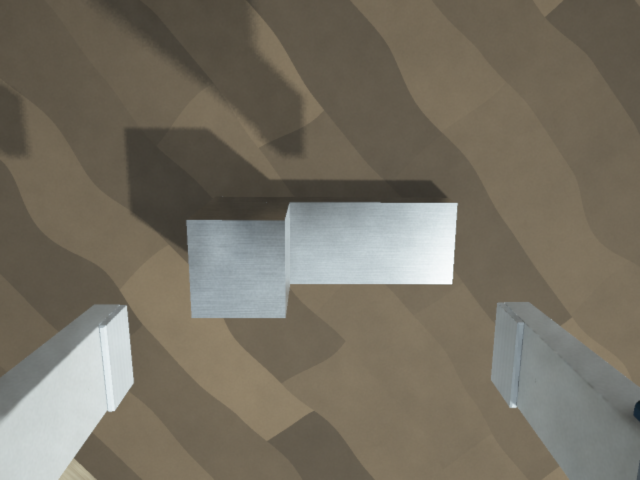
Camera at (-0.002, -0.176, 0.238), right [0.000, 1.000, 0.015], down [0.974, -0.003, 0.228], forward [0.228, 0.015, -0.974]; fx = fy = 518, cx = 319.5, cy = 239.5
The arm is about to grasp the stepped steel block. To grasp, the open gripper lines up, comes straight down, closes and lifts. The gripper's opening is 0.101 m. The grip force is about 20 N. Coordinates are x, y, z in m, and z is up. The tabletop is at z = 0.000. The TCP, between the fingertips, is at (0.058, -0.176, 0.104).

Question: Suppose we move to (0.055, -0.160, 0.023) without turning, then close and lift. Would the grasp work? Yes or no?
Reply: No
